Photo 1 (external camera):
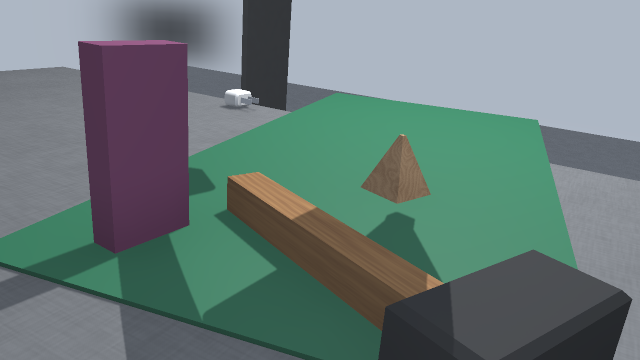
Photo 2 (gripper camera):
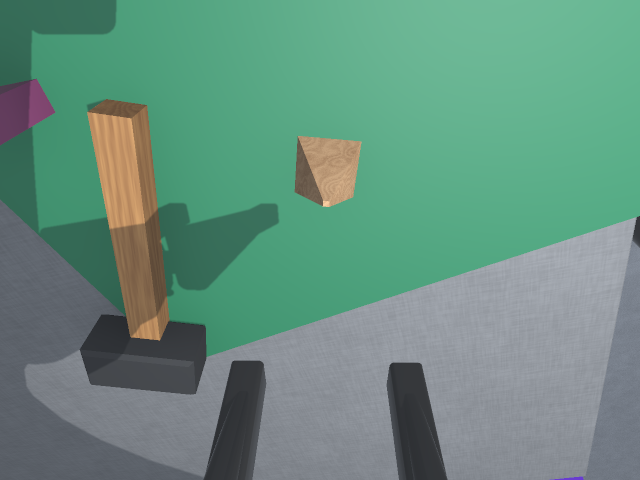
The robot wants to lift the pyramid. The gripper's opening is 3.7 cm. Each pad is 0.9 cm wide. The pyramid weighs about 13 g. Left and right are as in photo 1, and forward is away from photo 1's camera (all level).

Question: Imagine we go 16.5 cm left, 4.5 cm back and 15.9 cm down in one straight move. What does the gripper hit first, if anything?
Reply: The table
